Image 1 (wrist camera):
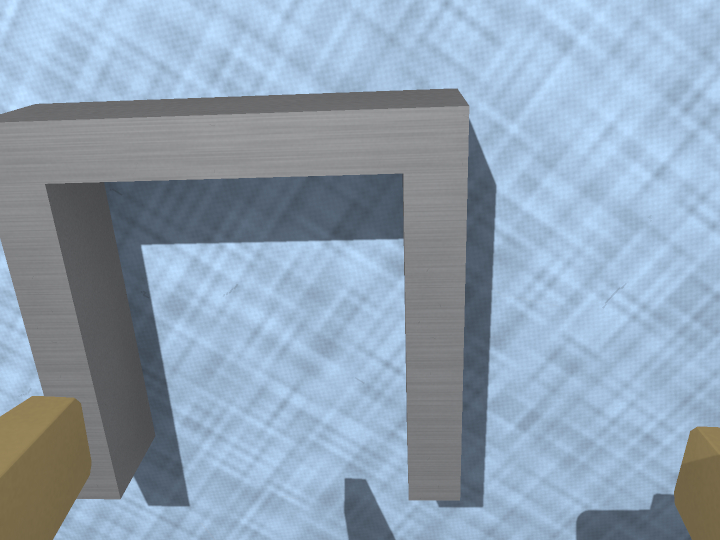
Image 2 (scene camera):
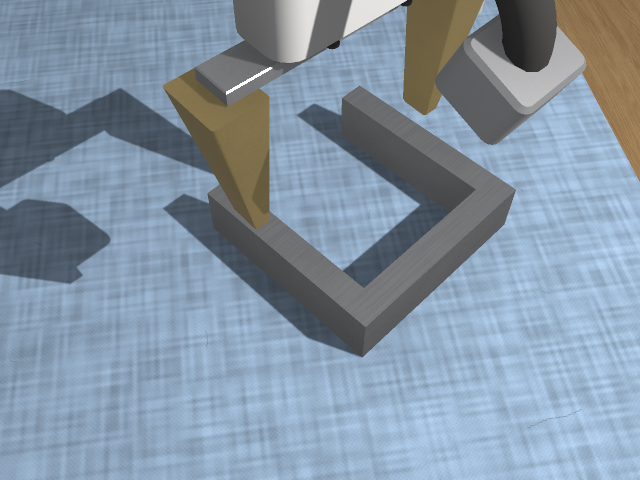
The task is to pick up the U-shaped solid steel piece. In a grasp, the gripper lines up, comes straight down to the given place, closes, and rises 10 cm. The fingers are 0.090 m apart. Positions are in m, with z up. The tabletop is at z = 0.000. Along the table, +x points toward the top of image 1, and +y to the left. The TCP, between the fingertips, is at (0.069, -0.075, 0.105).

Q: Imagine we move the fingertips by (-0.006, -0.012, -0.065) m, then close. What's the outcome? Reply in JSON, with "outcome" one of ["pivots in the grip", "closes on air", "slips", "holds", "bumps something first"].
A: {"outcome": "closes on air"}
